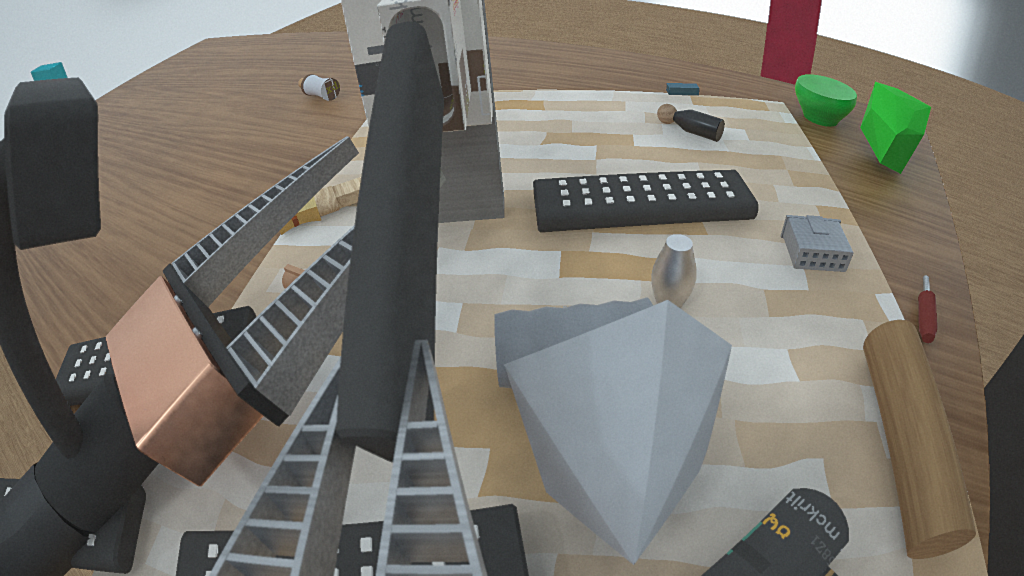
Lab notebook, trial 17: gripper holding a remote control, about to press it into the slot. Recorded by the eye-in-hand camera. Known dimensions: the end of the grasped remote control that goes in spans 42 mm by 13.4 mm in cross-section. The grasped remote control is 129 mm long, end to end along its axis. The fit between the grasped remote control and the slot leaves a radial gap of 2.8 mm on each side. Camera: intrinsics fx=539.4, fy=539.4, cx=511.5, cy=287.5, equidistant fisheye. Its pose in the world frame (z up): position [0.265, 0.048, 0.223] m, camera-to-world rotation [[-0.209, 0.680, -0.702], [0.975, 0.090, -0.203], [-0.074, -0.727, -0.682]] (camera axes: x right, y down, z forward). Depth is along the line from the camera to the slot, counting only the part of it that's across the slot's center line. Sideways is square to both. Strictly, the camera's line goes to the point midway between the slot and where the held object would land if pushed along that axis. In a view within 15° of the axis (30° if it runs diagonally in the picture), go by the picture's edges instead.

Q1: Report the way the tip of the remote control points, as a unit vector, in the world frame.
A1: [-0.91, -0.21, 0.35]
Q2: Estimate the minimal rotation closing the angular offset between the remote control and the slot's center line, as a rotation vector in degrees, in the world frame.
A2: [5, -20, 0]
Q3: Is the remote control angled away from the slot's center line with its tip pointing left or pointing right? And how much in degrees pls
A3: Left, 10°
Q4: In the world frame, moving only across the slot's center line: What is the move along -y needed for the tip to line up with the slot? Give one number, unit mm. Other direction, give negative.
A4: 0
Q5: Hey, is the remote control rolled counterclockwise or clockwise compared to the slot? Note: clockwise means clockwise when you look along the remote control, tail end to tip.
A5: Counterclockwise
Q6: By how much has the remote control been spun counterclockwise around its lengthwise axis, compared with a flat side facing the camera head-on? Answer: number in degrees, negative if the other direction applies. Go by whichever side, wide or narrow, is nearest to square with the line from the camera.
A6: 18
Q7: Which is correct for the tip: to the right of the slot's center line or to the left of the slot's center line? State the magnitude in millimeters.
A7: Left, 2 mm
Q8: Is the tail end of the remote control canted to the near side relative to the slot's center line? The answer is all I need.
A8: No
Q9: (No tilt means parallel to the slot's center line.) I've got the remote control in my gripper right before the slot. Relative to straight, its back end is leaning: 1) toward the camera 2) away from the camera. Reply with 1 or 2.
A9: 2
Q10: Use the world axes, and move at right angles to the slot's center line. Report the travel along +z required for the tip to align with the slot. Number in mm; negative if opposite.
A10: -4
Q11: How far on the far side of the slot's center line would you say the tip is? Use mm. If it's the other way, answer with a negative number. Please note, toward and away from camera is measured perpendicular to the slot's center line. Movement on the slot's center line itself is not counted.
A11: -3
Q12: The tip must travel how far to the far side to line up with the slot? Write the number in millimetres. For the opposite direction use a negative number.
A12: 3
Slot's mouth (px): [422, 69]
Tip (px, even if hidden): [417, 66]
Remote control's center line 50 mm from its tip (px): [405, 177]
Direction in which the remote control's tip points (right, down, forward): [-0.04, -0.90, 0.44]
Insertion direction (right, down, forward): [-0.02, -0.68, 0.73]
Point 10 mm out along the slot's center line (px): [419, 79]
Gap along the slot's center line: 8 mm
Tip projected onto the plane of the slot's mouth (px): [420, 59]
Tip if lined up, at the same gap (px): [420, 77]
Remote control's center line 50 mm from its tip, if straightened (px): [392, 128]
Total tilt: 21°
